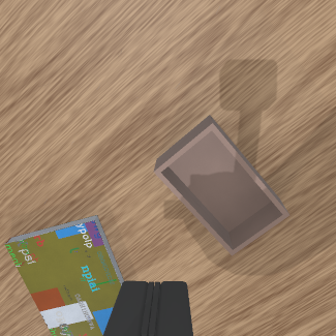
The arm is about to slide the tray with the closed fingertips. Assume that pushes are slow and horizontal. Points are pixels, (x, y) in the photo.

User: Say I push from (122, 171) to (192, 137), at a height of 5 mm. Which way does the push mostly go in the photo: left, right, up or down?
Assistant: right

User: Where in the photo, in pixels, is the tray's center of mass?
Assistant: (220, 184)

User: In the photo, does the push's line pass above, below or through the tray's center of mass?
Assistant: Above it

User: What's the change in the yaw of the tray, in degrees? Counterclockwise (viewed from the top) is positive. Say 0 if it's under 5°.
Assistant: -32
